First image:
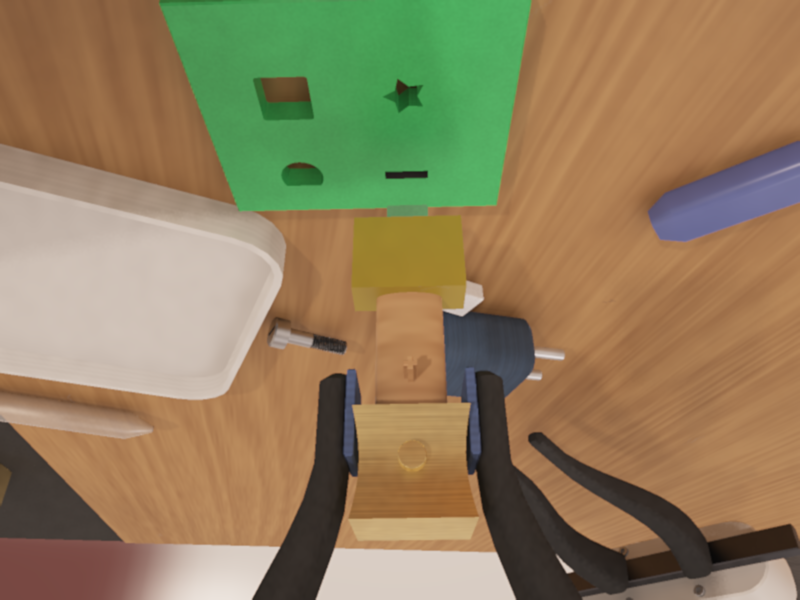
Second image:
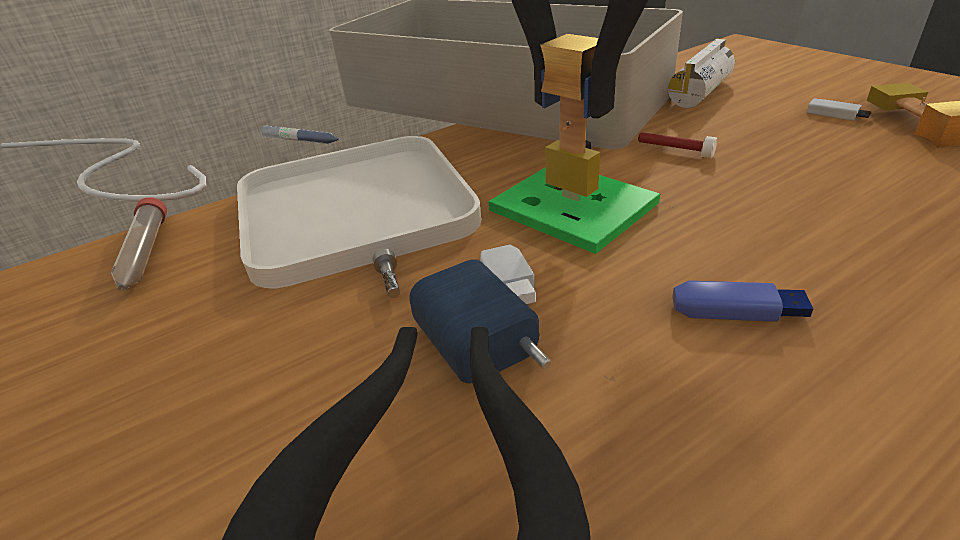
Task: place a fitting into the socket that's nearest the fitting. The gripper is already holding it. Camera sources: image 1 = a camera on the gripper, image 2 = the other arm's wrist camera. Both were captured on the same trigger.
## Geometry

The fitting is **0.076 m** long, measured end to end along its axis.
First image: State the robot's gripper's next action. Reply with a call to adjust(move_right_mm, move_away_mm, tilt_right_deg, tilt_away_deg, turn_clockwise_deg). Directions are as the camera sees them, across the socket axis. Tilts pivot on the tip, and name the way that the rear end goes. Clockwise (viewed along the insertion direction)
adjust(0.0, 0.0, 0, 0, 0)
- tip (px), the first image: (407, 207)
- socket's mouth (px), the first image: (406, 174)
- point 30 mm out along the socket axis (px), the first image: (408, 271)
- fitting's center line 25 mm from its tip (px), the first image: (409, 292)
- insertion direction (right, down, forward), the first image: [-0.01, -0.85, 0.53]
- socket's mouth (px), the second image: (570, 216)
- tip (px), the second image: (571, 198)
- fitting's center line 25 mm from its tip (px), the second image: (572, 152)
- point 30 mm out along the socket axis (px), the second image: (571, 163)
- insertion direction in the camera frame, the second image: [0.08, 0.80, 0.60]
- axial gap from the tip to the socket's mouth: 10.8 mm
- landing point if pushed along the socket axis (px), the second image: (570, 216)
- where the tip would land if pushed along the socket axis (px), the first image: (406, 174)
